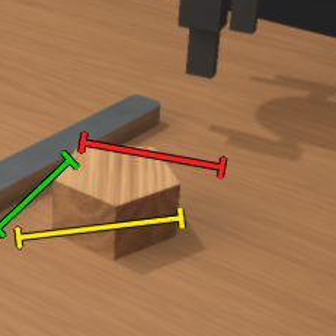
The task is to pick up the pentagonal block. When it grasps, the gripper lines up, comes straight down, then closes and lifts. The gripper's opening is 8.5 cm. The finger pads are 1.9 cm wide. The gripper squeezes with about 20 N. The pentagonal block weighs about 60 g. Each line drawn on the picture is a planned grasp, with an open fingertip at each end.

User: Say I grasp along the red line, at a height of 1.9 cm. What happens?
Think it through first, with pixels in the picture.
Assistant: Open fingertips: (82, 142) and (221, 167)
Way in: clear.
Between the pads: nothing. They close 0.7 cm to the side of it.
Answer: The fingers miss it, and close on air.
